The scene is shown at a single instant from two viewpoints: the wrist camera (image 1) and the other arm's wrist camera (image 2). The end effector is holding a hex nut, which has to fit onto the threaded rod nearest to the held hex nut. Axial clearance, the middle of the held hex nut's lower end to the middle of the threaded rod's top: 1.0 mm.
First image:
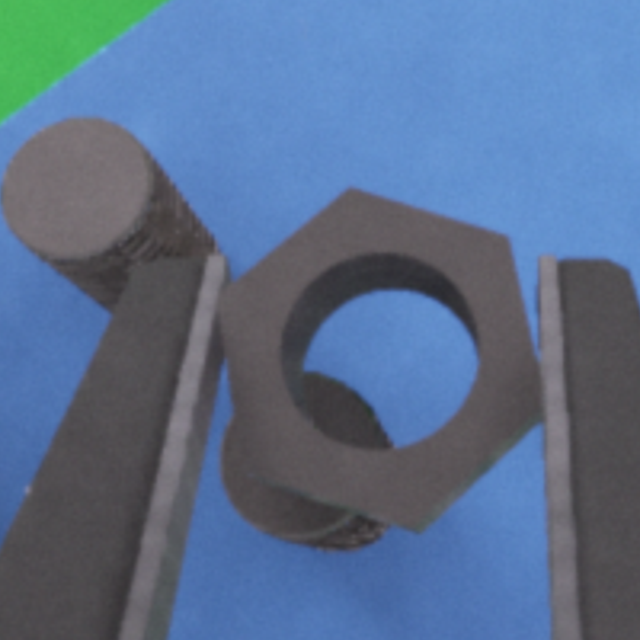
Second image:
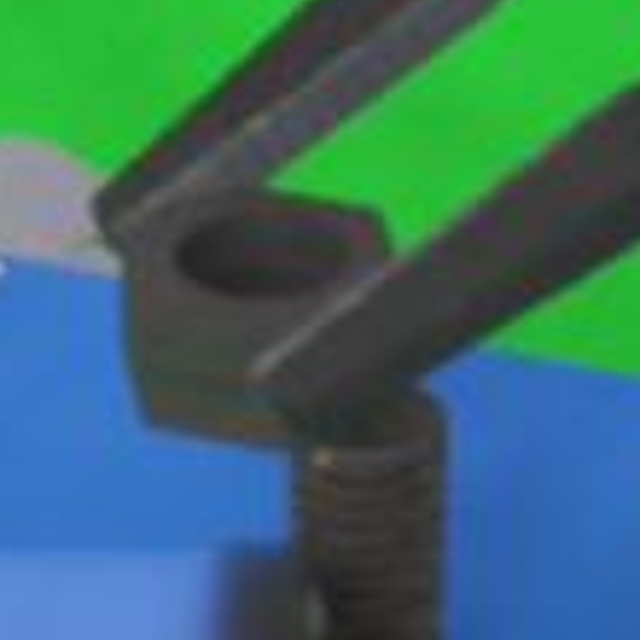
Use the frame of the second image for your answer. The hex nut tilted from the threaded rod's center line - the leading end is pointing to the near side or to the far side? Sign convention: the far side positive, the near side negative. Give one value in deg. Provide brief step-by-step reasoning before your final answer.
If it were straight, the hex nut would be seen about 59° from end-on
It's seen about 59° from end-on
Its back end leans 59 - 59 = 0°
Final answer: 0
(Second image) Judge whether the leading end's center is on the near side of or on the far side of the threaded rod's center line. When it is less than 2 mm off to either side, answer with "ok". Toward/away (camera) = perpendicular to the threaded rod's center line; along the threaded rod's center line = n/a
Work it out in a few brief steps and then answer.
Leading end at (262, 377), threaded rod at (368, 412)
Gap along the axis ≈ 1.0 mm
Pushed straight on, it lands at (262, 389)
Its miss has a component of 22.2 px to the far side
Scale that way ≈ 7.28 px/mm
Offset = 22.2 / 7.28 = 3.0 mm
Final answer: far side
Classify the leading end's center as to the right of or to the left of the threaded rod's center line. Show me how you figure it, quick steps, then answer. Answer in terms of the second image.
Leading end at (262, 377), threaded rod at (368, 412)
Gap along the axis ≈ 1.0 mm
Pushed straight on, it lands at (262, 389)
Its miss has a component of 105.9 px left
Scale that way ≈ 13.85 px/mm
Offset = 105.9 / 13.85 = 7.6 mm
Final answer: left
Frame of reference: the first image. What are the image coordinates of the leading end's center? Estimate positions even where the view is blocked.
(391, 376)
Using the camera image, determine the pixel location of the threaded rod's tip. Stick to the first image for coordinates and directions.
(300, 453)
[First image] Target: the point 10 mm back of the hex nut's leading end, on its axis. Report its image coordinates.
(380, 348)
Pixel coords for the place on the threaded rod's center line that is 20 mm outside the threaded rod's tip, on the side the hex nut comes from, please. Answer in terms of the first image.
(247, 413)
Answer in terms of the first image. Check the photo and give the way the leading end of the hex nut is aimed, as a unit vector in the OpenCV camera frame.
[-0.03, 0.35, 0.94]
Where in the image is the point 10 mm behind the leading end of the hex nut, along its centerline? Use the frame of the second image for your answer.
(263, 257)
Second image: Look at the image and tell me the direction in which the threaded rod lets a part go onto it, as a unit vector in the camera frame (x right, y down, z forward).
[-0.04, 0.84, 0.54]
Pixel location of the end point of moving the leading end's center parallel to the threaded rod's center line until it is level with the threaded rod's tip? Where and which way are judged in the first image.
(392, 378)
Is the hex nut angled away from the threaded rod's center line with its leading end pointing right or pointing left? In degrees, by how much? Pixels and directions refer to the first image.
0°
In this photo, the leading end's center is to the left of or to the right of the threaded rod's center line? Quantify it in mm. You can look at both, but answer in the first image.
6.3 mm right
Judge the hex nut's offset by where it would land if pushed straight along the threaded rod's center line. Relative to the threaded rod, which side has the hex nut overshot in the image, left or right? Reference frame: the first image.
Right
